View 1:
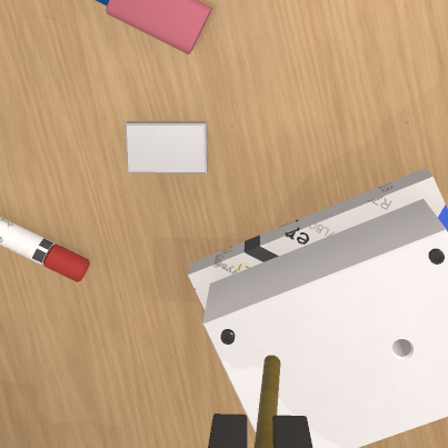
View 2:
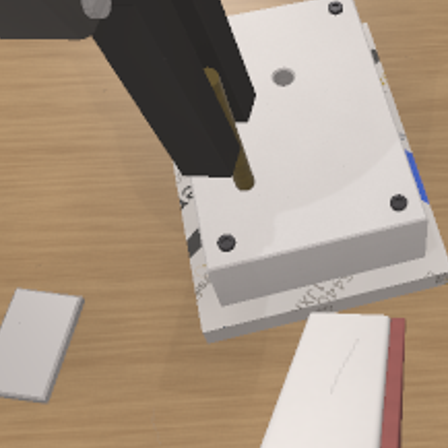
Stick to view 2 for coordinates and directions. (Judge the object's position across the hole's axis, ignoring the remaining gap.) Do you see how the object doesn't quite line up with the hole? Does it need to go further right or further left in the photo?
It needs to go further right.
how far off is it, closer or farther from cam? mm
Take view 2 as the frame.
closer, 34 mm
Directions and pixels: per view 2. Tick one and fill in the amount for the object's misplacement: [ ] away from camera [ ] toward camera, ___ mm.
Toward camera, 34 mm
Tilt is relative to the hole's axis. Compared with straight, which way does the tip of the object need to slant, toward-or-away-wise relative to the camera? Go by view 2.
Toward the camera
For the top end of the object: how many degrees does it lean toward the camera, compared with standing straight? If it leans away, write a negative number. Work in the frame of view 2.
+5.0°
